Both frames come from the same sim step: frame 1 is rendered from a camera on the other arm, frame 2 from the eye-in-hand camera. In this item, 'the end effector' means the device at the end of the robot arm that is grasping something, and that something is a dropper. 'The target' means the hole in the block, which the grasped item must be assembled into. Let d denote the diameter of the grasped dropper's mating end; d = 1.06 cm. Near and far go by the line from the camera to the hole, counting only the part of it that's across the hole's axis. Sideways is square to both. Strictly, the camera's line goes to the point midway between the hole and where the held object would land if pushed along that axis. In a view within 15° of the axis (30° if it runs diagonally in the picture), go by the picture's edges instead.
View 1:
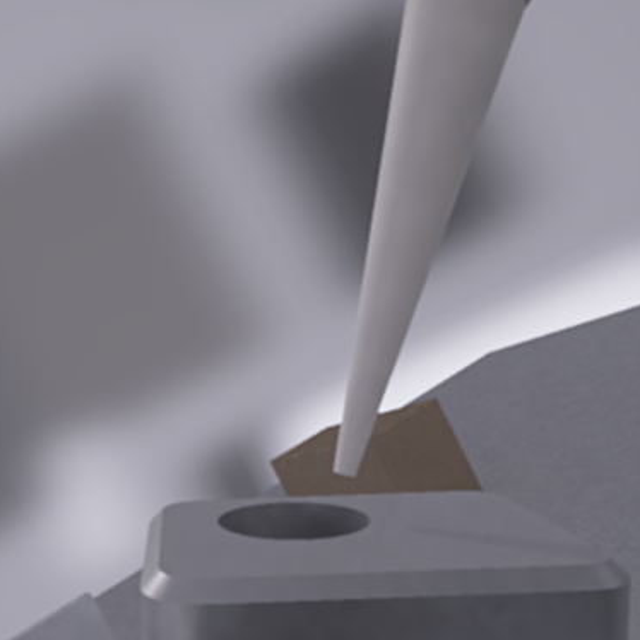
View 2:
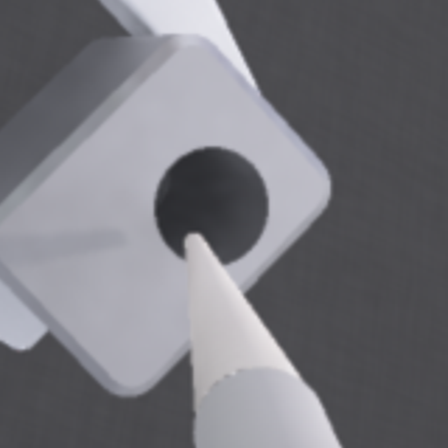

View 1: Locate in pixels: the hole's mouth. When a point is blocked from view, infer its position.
[293, 519]
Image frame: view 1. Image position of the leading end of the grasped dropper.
[344, 473]
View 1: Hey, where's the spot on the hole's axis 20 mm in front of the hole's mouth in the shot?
[289, 314]
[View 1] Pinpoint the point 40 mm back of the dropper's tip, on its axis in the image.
[450, 60]
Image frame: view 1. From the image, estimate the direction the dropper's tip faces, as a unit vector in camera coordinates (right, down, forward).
[-0.23, 0.97, 0.10]
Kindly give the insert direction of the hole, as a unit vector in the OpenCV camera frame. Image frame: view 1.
[0.04, 0.99, 0.14]
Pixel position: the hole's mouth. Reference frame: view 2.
[211, 207]
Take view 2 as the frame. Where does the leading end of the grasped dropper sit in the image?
[193, 241]
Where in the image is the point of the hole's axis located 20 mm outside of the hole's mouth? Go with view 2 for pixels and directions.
[267, 227]
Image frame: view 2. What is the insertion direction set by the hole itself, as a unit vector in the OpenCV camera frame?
[-0.18, 0.01, 0.98]
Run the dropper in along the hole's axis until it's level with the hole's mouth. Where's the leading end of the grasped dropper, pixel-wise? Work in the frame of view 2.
[183, 236]
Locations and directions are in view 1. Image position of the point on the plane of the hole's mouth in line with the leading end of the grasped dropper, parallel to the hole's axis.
[344, 517]
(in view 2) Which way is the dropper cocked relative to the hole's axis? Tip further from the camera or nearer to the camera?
further
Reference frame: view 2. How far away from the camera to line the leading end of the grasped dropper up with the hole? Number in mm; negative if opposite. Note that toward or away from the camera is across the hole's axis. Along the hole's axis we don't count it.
2
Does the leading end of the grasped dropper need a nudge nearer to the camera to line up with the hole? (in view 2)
no
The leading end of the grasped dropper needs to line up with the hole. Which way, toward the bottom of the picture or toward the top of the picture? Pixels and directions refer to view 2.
up
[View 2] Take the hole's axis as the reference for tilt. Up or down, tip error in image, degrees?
Up 15°
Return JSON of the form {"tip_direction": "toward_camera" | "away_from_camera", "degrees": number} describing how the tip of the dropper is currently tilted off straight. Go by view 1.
{"tip_direction": "toward_camera", "degrees": 5}
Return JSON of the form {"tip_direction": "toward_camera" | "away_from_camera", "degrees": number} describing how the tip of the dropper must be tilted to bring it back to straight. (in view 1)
{"tip_direction": "away_from_camera", "degrees": 5}
